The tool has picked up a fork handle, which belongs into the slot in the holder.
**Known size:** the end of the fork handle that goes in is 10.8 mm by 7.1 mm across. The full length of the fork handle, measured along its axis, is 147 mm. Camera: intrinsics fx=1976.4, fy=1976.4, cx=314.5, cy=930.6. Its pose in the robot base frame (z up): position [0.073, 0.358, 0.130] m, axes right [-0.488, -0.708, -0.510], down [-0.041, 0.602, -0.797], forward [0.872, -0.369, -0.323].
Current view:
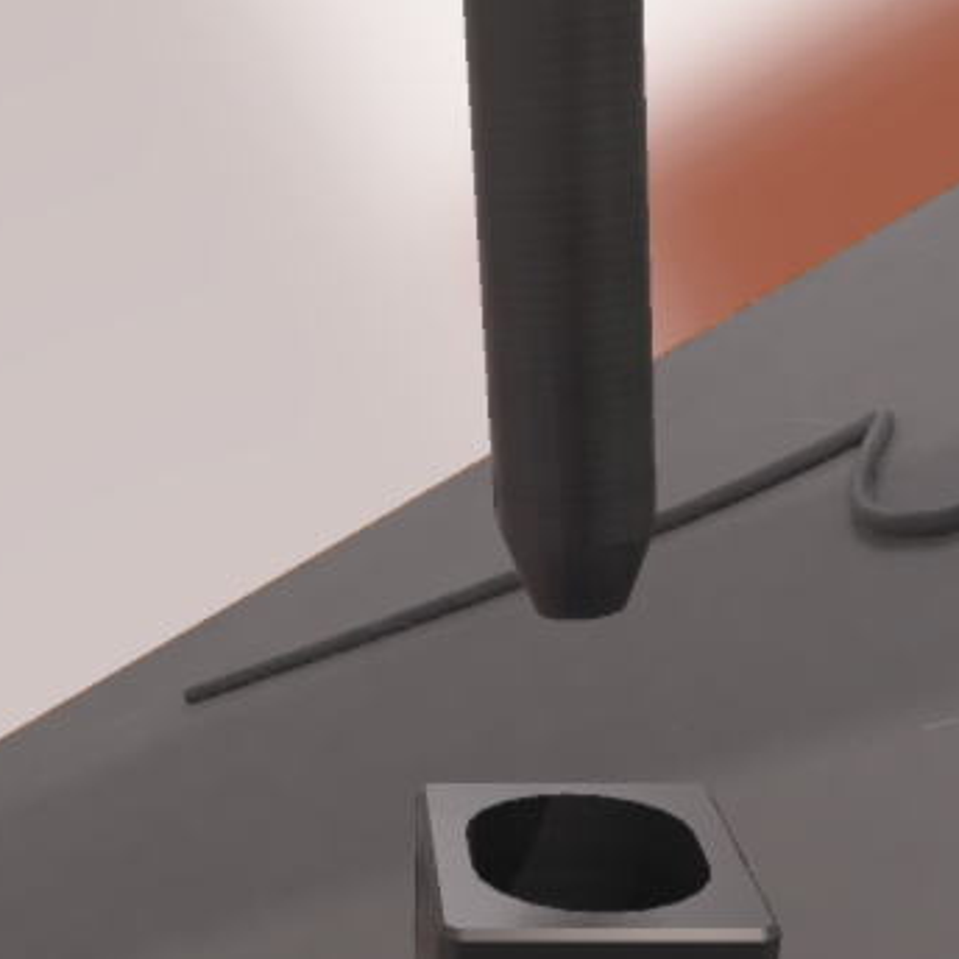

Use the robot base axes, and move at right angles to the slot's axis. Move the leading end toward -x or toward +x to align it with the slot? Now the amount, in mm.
4.8 mm -x

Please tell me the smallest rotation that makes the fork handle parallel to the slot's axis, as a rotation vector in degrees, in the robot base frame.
[5, -3, 1]

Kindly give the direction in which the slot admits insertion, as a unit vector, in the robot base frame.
[0.33, 0.39, -0.86]

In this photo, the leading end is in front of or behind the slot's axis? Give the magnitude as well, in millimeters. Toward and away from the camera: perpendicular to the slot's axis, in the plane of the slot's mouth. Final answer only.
5.7 mm behind

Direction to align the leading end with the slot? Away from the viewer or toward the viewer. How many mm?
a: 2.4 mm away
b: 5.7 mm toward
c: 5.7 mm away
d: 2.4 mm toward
b

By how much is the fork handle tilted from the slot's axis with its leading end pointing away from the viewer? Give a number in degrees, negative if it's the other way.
2

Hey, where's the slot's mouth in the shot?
(585, 849)

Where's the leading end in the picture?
(577, 600)

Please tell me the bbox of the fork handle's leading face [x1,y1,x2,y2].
[531, 580, 626, 620]

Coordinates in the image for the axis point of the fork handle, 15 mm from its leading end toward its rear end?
(563, 271)

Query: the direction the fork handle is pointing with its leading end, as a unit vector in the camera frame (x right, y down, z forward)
[0.10, 0.90, 0.43]

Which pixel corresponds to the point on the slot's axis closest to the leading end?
(598, 634)

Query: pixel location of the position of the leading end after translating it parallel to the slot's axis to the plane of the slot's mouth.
(566, 805)

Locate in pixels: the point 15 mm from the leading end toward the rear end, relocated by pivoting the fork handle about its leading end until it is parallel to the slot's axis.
(596, 269)
